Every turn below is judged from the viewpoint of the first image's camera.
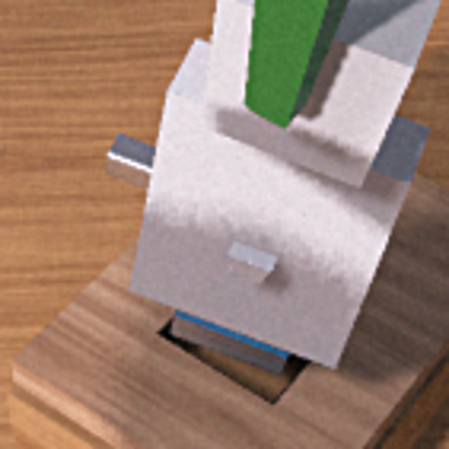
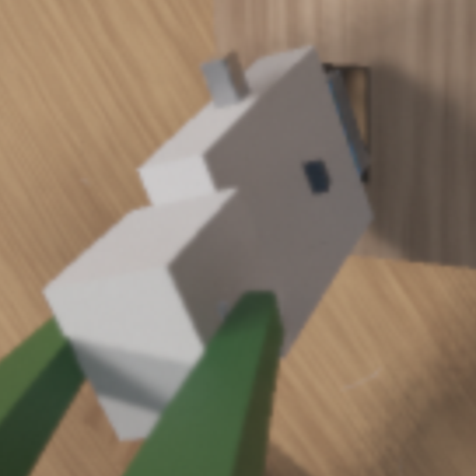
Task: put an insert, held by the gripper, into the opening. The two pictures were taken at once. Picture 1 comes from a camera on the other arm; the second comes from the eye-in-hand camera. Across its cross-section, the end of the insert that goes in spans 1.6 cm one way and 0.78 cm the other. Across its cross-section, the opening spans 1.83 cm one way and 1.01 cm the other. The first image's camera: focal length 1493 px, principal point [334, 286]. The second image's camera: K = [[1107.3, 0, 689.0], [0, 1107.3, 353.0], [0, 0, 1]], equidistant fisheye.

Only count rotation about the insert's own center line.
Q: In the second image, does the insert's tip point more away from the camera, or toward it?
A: Away

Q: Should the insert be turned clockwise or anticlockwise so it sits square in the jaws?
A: Clockwise
